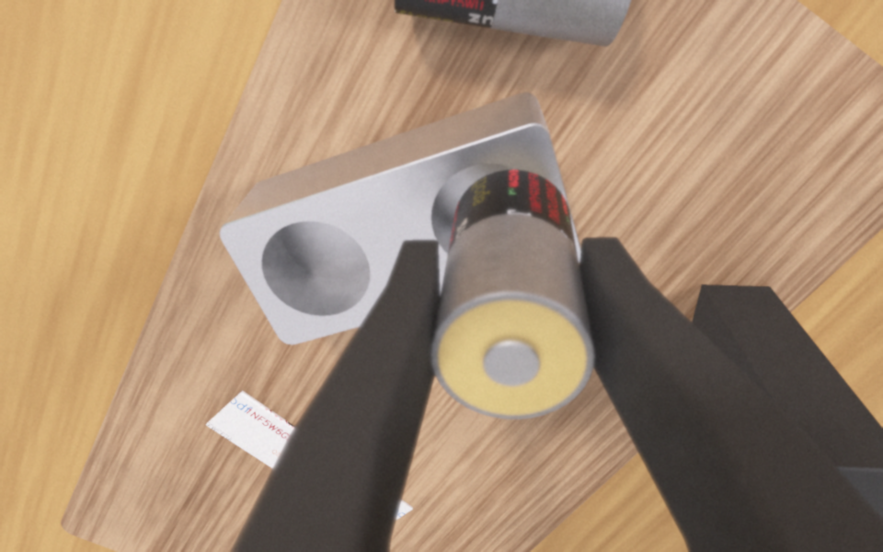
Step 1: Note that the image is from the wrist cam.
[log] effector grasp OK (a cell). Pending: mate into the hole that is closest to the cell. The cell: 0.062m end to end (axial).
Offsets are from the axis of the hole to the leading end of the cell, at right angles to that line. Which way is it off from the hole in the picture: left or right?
Right
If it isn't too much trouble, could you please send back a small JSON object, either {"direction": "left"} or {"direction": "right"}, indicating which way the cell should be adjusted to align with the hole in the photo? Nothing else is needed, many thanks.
{"direction": "left"}
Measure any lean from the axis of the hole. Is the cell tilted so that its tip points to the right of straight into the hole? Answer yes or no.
yes
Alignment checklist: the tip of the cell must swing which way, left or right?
left
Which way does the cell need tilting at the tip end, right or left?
Left
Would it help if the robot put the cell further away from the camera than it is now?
Yes
